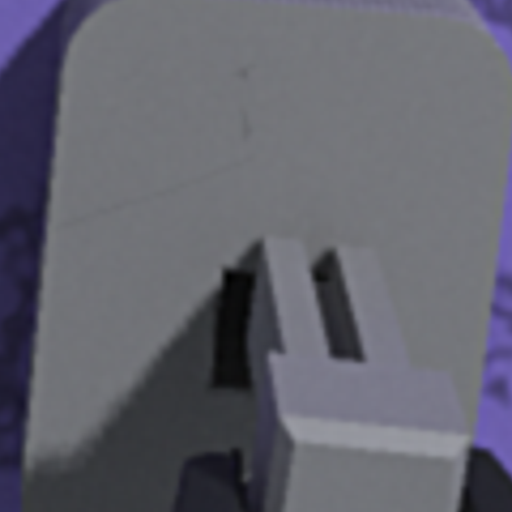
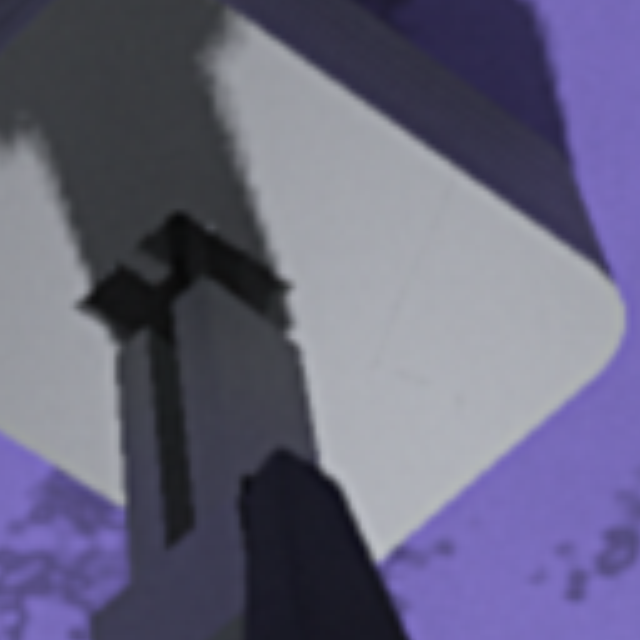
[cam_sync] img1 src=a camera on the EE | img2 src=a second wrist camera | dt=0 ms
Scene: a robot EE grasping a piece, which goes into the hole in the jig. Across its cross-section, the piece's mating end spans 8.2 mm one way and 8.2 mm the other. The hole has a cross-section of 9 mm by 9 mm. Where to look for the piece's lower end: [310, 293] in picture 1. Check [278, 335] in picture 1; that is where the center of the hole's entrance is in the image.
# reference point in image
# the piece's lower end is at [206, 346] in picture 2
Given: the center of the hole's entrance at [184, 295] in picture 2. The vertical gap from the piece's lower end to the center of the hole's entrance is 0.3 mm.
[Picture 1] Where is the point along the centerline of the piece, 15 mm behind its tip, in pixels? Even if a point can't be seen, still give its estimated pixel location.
[333, 396]
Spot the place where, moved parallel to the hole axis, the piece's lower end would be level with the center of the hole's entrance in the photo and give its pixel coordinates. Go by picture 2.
[206, 342]
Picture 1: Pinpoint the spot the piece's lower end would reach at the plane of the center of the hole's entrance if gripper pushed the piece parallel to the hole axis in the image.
[309, 291]
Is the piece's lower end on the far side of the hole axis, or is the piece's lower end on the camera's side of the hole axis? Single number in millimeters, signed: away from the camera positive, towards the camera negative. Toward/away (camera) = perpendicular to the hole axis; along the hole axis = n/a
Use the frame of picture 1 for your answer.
-3
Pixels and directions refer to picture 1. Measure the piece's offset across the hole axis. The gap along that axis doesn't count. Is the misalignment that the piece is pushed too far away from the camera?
No
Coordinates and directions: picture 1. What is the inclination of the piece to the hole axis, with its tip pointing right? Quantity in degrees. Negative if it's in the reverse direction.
1.3
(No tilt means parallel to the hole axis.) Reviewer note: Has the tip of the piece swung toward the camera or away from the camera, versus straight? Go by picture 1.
The tip has swung 2.0° toward the camera.
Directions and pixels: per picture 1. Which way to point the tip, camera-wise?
Away from the camera.
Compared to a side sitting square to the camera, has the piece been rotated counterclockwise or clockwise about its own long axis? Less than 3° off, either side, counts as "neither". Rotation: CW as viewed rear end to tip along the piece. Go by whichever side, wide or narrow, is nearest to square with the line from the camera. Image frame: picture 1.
Clockwise
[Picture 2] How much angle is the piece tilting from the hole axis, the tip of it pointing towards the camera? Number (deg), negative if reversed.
-2.2
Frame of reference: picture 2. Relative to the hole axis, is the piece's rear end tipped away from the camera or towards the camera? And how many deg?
2.2° towards
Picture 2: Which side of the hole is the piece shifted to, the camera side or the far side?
The far side, 4 mm.
